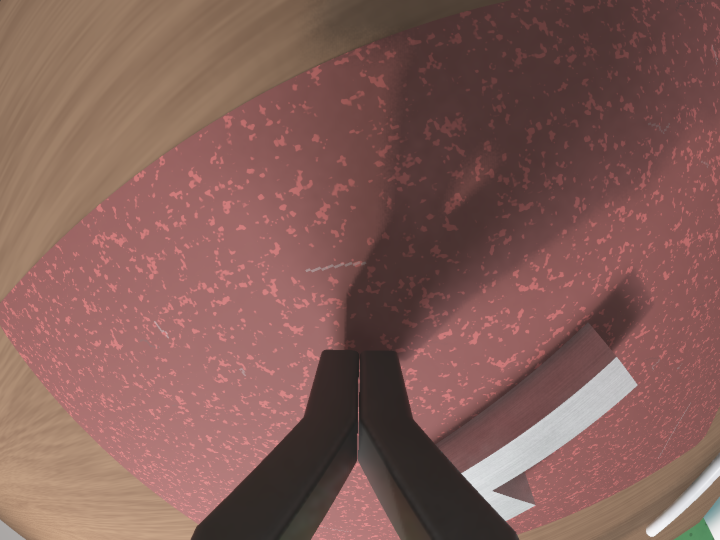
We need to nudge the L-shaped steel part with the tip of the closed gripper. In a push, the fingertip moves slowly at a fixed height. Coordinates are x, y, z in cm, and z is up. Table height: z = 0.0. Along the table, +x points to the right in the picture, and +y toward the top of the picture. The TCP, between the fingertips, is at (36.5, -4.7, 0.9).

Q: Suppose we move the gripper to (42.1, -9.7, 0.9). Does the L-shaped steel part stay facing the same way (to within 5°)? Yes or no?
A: No
